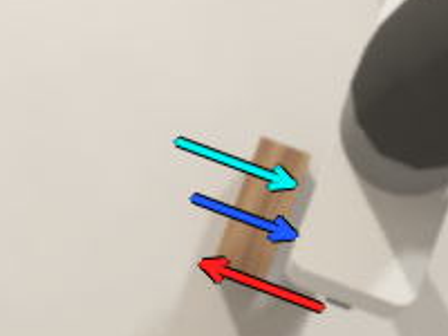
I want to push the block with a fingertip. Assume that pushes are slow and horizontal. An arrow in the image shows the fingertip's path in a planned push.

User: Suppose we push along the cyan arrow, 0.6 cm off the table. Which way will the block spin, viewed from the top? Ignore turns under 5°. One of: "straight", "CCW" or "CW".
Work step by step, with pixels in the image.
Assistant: The push goes from [179, 141] to [291, 184].
In the image, it goes mostly right.
The center of mass is at [261, 213]. Projected to the push's height, it's at [260, 217].
The push's line passes above the center of mass.
Pushing right, above the center of mass, turns it clockwise.
Answer: CW
